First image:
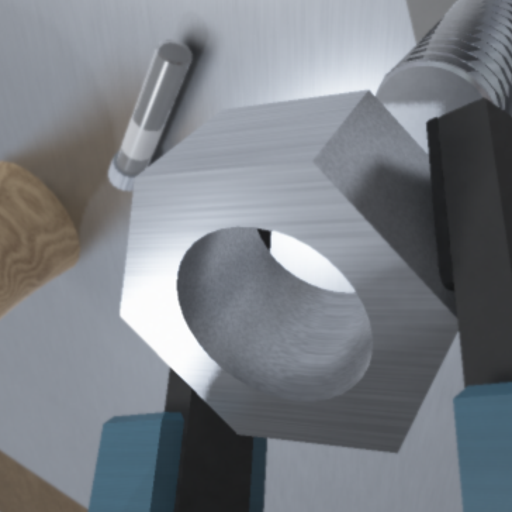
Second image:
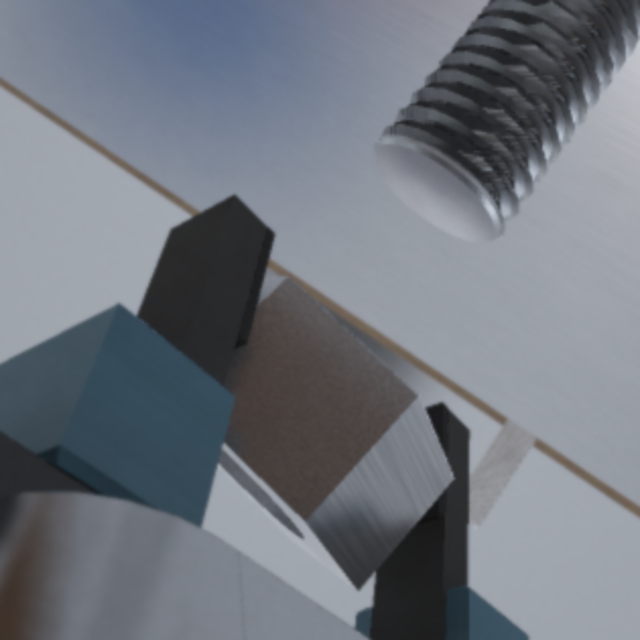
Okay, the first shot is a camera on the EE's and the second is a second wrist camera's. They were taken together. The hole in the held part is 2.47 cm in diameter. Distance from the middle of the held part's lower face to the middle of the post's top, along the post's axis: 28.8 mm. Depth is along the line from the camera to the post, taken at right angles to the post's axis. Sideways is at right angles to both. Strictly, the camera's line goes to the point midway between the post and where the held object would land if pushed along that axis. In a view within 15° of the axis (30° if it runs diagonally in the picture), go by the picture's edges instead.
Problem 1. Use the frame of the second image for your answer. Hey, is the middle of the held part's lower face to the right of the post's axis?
Yes

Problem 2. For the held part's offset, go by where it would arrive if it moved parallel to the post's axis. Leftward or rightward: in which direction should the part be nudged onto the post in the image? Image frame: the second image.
Leftward

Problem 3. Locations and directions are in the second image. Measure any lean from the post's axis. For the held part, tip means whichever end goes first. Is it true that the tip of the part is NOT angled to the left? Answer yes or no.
yes

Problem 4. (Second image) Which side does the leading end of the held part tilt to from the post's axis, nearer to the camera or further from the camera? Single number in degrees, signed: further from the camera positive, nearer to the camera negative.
5

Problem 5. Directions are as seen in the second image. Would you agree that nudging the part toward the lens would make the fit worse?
No

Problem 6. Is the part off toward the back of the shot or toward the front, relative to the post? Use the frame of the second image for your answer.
Toward the back
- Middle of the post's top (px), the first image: (431, 123)
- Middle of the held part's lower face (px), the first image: (328, 222)
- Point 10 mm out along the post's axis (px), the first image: (412, 151)
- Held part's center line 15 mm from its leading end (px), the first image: (287, 288)
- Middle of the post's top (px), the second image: (433, 194)
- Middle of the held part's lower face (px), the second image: (340, 371)
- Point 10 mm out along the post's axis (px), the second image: (394, 245)
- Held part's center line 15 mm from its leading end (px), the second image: (267, 447)
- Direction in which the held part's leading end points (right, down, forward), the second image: [0.66, -0.66, 0.35]
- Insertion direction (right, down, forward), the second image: [0.59, -0.77, 0.26]
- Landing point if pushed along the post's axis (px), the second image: (451, 222)
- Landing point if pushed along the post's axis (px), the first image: (400, 130)
